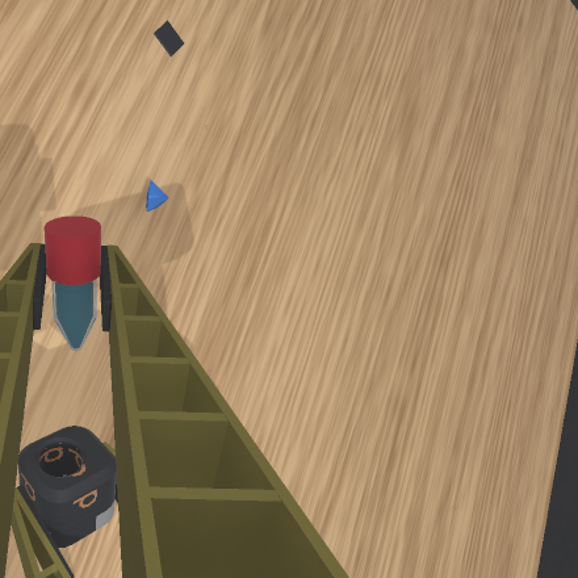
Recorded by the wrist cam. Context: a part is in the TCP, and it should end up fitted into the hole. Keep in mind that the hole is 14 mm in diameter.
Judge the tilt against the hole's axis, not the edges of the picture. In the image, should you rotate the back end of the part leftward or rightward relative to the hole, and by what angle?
Rightward, 1.8°
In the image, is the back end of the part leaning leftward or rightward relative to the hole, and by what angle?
Leftward, 1.8°
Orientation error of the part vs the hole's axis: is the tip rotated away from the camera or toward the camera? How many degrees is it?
1.1 deg toward
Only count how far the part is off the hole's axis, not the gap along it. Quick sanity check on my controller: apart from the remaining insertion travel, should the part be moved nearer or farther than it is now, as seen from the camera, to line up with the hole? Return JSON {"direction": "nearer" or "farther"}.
{"direction": "nearer"}
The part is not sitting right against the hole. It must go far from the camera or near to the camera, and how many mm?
Near to the camera, by 19.2 mm.
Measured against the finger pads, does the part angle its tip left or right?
right
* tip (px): (75, 348)
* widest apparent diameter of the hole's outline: 45 px
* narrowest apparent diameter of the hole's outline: 35 px
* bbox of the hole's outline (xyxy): [37, 439, 83, 474]
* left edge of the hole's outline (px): (37, 456)
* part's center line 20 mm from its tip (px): (74, 292)
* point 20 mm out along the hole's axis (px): (60, 407)
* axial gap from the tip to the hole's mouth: 26.8 mm
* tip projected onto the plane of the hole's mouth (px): (75, 412)
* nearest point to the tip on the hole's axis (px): (60, 389)
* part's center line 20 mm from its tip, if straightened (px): (76, 293)
